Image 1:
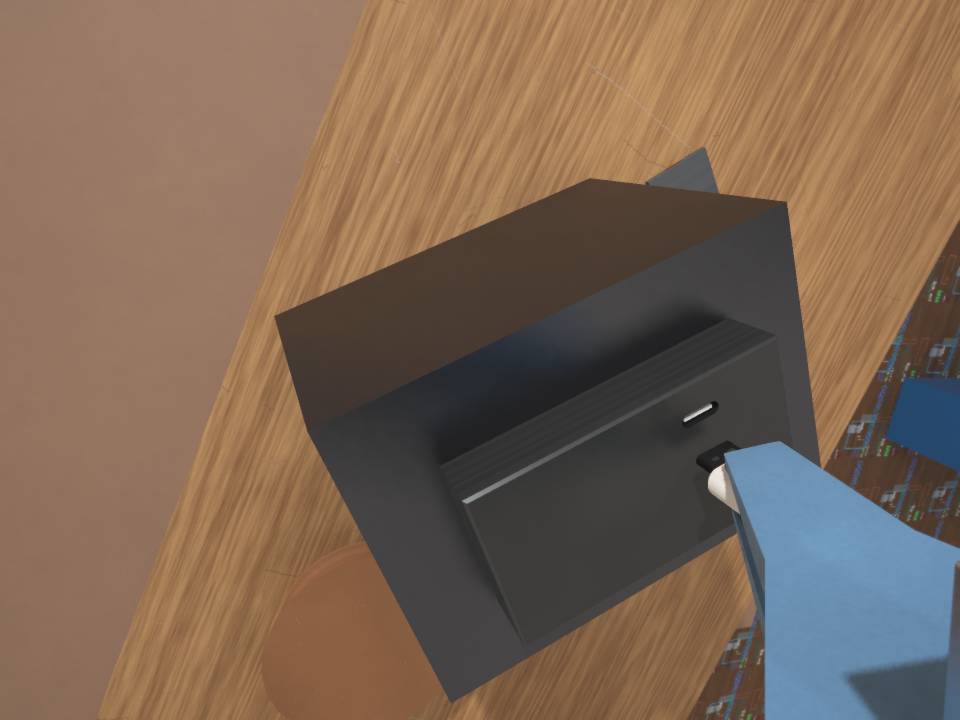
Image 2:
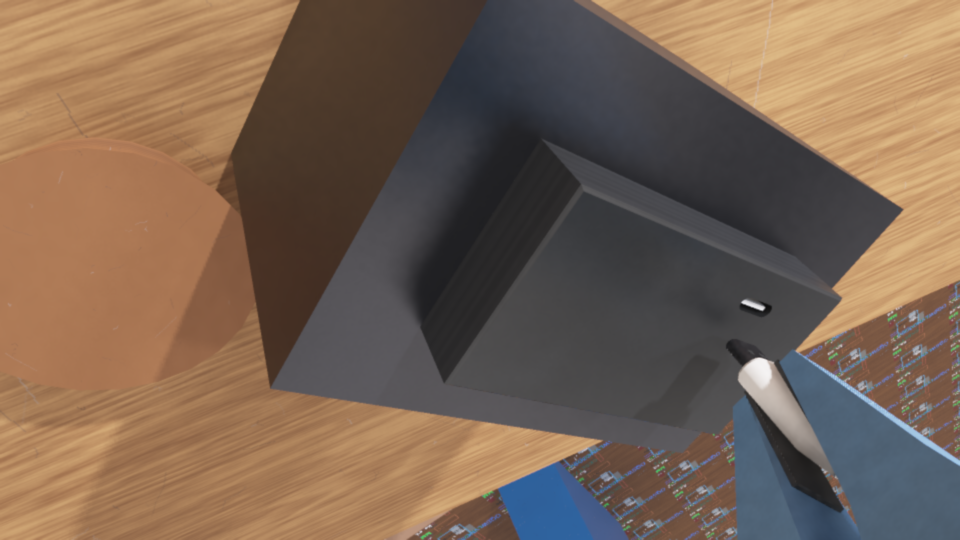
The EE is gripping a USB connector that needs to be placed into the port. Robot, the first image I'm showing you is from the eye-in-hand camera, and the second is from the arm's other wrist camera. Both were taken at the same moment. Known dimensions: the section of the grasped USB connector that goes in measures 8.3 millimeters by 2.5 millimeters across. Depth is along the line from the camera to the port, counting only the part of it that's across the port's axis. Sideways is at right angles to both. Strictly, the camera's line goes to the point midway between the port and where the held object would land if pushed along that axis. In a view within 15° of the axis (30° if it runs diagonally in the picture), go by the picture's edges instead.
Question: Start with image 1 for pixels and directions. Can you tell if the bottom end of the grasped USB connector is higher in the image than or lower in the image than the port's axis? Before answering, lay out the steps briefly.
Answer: Leading end at [712, 452], port at [700, 414]
Gap along the axis ≈ 3.8 mm
Pushed straight in, it lands at [700, 444]
Its miss has a component of 25.5 px toward the bottom of the picture
Scale that way ≈ 5.08 px/mm
Offset = 25.5 / 5.08 = 5.0 mm
Answer: Lower

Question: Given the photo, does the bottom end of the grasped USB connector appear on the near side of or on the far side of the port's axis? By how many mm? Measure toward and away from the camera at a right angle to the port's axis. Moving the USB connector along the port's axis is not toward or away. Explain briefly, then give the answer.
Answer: Image 1: leading end at [712, 452], port at [700, 414]
Image 2: leading end at [740, 346], port at [755, 307]
Let g be the gap along the axis, d the offset away from image 1's camera, and s the offset downward in image 1
s ≈ 5.0 mm
In image 1 it looks 5.6 mm out along the axis: 0.71 g + 0.7 d - 0.02 s = 5.6
In image 2 it looks -6.6 mm across the axis (right is positive): -0.63 d - 0.78 s = -6.6
Solving: g = 3.8 mm, d = 4.3 mm
Answer: Far side, 4.3 mm

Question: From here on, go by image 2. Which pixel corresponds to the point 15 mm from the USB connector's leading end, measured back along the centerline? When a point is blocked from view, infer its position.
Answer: [796, 408]

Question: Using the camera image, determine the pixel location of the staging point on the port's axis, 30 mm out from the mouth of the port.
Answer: [882, 435]

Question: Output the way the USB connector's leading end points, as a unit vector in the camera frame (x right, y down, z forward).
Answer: [-0.34, -0.58, 0.74]

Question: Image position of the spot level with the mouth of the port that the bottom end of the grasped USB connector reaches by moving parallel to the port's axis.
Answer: [727, 332]
